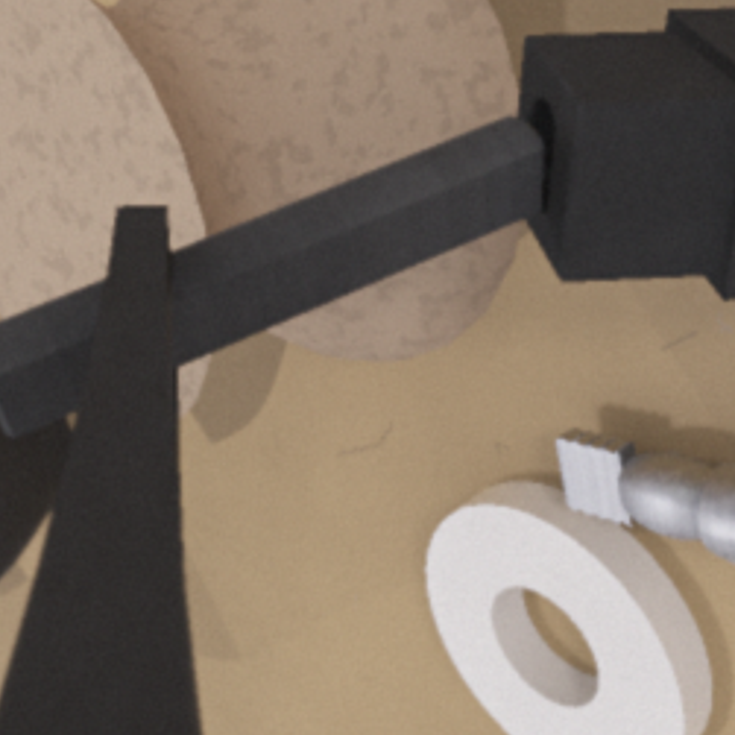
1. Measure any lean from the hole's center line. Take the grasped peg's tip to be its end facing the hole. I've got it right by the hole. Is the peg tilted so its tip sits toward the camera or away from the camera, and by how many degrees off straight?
Tip away from the camera, 10°
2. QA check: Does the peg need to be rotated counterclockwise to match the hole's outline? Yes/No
Yes
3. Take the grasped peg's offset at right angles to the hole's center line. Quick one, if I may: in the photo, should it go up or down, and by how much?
Up, 0.8 mm
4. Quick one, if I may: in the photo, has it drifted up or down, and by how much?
Down, 0.8 mm
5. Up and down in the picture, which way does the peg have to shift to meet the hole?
Up
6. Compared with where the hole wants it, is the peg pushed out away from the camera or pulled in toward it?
Pulled in
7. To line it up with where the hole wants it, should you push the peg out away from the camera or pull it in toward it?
Push out
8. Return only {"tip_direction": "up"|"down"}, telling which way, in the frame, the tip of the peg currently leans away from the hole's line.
{"tip_direction": "up"}
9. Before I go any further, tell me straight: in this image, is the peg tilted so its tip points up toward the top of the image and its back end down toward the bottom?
Yes
